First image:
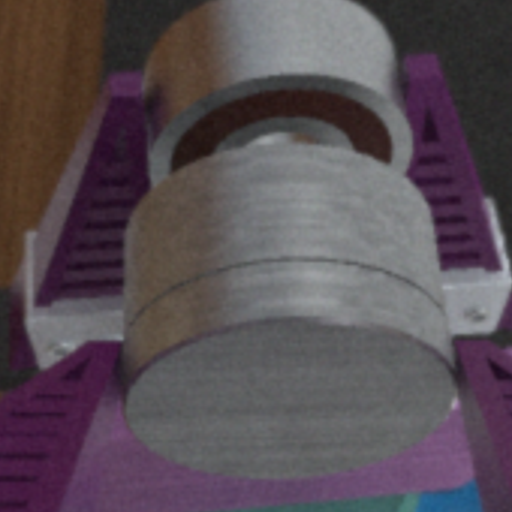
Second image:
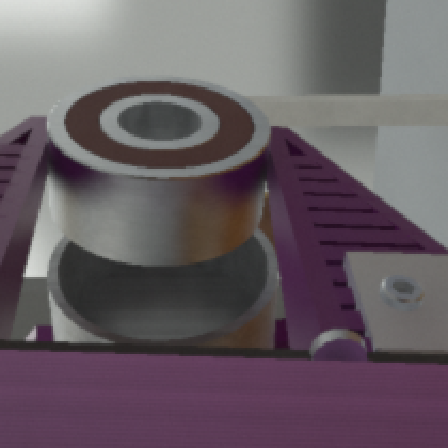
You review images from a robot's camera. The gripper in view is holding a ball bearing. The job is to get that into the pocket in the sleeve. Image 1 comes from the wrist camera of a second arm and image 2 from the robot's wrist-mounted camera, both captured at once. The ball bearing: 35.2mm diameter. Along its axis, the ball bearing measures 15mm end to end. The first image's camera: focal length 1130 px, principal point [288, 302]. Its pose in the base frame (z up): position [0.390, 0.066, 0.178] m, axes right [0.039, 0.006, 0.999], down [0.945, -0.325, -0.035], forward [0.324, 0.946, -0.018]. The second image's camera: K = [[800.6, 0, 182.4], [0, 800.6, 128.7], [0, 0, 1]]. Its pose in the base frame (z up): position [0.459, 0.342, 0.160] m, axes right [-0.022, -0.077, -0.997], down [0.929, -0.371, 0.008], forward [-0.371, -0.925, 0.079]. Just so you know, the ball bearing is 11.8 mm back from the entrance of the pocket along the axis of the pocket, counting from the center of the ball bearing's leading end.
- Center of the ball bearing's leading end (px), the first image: [281, 164]
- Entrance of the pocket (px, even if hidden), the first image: [279, 245]
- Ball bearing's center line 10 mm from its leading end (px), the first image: [273, 107]
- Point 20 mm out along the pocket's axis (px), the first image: [272, 128]
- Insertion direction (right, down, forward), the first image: [0.06, 0.84, -0.55]
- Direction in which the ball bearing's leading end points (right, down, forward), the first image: [0.12, 0.85, -0.51]
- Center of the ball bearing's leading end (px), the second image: [156, 200]
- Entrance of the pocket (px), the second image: [163, 263]
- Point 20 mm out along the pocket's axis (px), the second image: [160, 165]
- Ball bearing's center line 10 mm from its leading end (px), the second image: [158, 148]
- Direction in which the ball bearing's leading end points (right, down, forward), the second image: [-0.05, 0.88, 0.47]
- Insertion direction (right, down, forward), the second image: [0.01, 0.86, 0.50]
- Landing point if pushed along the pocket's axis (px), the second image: [158, 255]
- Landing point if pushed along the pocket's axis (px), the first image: [287, 235]
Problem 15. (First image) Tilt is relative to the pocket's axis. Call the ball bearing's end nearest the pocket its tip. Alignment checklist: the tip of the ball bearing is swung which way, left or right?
right
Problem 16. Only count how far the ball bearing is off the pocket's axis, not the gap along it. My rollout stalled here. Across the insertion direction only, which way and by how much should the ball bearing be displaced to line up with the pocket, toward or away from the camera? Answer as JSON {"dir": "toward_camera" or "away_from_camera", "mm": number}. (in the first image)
{"dir": "away_from_camera", "mm": 2.0}
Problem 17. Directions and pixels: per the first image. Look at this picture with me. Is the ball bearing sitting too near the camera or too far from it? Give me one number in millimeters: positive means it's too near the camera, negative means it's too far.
+2.0 mm
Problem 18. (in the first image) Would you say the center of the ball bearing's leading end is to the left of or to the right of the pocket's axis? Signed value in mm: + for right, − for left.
1.0
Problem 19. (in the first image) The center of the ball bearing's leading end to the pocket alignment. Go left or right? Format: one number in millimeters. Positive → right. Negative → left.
-1.0
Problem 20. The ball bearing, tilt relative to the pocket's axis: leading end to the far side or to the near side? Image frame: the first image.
Far side
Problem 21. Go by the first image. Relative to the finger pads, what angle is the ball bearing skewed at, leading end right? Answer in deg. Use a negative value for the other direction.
0
